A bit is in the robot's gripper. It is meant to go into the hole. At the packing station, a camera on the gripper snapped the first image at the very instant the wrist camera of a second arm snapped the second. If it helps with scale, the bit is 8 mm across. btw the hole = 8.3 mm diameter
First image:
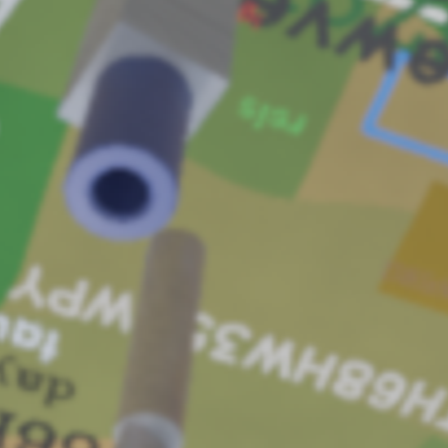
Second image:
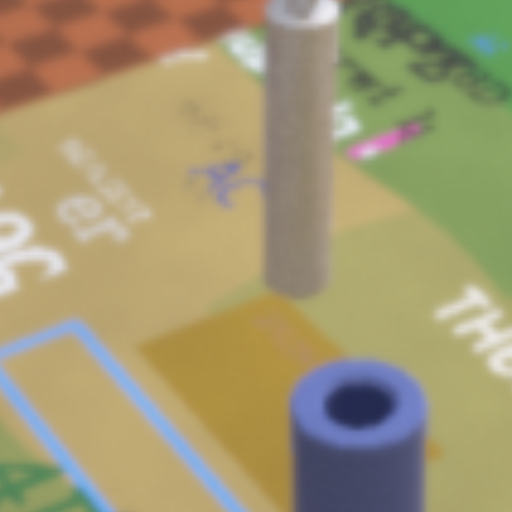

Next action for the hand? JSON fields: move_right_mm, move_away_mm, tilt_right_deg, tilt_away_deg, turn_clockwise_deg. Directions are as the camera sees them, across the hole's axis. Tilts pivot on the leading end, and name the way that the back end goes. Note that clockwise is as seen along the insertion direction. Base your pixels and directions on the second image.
{"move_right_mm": 7.0, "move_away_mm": -6.0, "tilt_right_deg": -2, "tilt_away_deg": -1, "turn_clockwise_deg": 0}
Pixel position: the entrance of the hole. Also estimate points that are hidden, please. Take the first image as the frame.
(120, 194)
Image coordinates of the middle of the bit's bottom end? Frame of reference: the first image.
(177, 248)
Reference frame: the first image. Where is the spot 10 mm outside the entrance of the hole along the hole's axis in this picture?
(112, 232)
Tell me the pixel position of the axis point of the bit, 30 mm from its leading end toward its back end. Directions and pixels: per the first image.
(154, 399)
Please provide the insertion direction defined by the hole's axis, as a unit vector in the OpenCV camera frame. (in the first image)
[0.03, -0.74, 0.68]
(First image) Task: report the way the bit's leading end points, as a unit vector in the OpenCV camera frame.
[0.04, -0.76, 0.64]
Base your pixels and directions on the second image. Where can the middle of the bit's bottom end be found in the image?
(296, 282)
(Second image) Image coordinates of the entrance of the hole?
(357, 401)
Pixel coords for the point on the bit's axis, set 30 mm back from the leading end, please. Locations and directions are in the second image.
(300, 62)
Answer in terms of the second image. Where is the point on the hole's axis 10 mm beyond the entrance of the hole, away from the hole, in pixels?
(357, 335)
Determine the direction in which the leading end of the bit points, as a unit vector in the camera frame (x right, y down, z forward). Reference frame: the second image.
[0.01, 0.84, 0.55]
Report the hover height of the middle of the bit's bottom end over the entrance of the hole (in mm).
13 mm
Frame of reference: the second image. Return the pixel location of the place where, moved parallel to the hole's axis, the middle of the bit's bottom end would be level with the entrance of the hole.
(298, 368)
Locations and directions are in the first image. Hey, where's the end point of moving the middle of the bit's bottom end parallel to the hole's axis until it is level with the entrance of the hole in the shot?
(185, 196)
